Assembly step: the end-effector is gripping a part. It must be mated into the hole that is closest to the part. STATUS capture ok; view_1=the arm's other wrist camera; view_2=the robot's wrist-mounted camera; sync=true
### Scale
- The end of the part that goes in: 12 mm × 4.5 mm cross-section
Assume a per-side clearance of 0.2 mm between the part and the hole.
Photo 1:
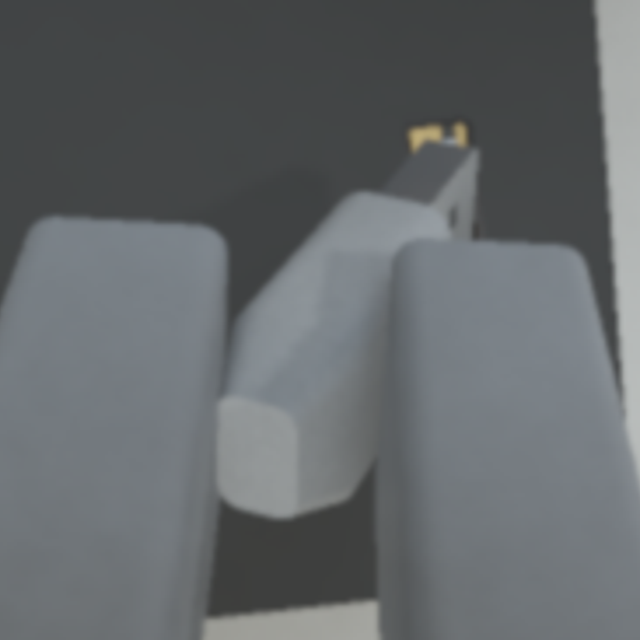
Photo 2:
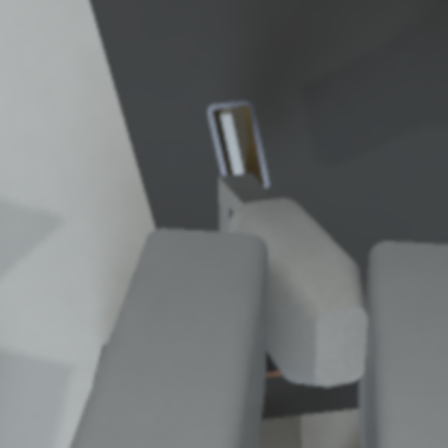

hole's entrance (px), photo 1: (444, 196)
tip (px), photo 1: (447, 210)
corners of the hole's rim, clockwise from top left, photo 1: (408, 130), (465, 123), (480, 261), (424, 267)
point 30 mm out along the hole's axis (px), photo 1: (458, 319)
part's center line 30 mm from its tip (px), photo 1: (297, 405)
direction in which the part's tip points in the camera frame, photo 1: [0.33, -0.52, 0.78]
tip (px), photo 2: (236, 218)
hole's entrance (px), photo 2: (239, 148)
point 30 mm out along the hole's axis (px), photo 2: (223, 277)
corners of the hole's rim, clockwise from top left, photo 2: (211, 109), (248, 104), (265, 186), (230, 190)
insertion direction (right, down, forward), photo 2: [-0.06, -0.64, 0.77]
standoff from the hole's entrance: 0.013 m
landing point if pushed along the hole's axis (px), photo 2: (242, 167)
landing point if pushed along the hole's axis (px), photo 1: (442, 165)

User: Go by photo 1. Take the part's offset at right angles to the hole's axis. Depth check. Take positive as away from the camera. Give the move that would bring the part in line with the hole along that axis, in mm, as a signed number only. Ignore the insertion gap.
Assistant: +3

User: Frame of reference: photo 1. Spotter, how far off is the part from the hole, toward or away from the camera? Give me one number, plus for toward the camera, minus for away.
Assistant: +3 mm

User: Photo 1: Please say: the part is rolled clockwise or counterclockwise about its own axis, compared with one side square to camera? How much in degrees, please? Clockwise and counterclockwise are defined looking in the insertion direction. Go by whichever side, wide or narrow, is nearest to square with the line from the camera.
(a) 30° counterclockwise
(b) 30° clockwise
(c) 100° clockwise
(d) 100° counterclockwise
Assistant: a

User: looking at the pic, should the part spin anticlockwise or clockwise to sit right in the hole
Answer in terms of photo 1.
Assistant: anticlockwise

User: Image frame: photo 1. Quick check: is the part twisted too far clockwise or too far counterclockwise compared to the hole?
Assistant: clockwise

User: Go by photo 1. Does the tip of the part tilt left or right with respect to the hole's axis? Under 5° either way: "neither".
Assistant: right

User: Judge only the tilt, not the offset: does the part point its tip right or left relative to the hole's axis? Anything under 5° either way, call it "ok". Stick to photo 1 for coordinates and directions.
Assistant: right

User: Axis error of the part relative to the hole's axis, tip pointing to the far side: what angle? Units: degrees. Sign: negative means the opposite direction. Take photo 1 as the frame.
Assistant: -7

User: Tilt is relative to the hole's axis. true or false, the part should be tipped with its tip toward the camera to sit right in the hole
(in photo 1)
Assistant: false
